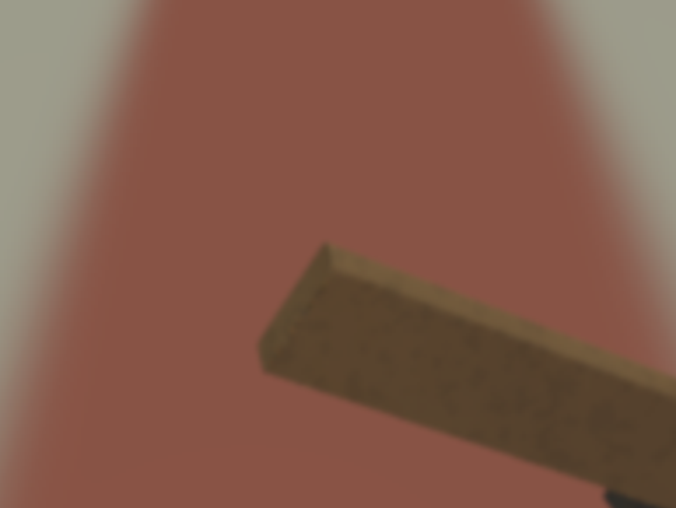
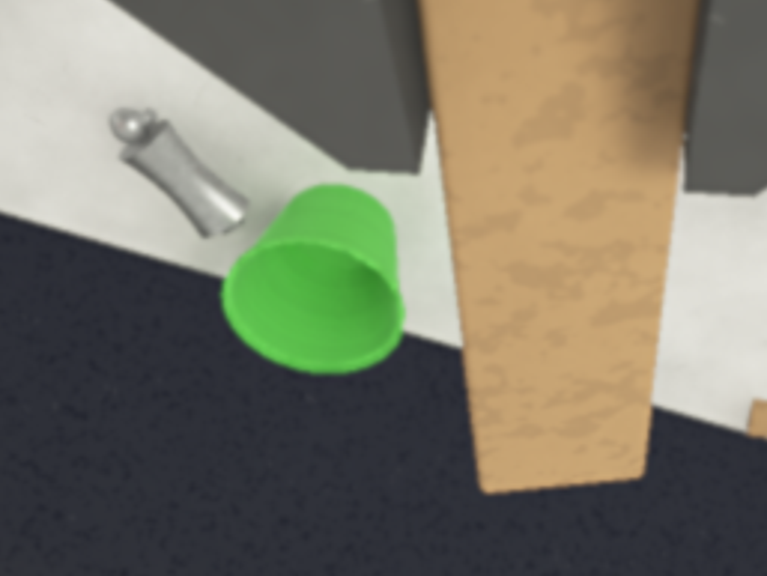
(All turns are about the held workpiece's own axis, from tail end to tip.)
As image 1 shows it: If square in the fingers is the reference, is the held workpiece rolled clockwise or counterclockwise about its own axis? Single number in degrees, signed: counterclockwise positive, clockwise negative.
-10
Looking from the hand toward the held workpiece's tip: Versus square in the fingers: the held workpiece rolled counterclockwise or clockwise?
counterclockwise
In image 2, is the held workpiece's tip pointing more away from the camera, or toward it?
away
